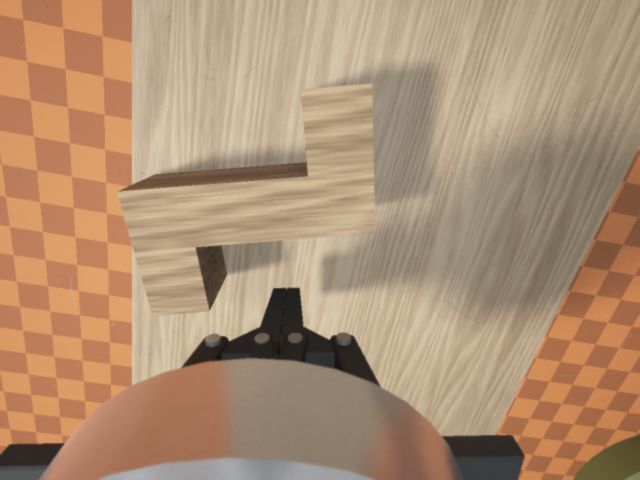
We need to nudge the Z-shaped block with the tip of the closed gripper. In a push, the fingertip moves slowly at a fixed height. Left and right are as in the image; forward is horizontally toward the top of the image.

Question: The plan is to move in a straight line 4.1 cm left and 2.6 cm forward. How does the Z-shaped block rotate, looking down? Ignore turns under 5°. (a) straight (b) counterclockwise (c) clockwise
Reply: c

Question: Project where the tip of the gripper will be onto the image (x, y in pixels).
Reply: (179, 252)

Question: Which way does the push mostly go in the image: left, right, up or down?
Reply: left
